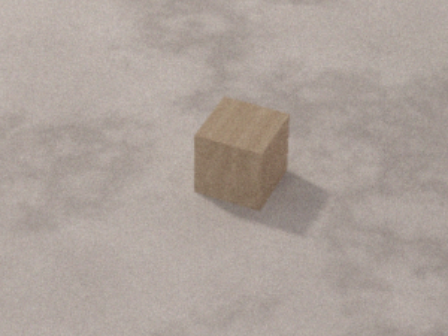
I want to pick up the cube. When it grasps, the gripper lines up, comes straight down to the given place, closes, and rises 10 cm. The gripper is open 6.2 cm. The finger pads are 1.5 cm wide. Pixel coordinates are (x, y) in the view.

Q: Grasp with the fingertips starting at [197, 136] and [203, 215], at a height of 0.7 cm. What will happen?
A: It slips out as the fingers close.
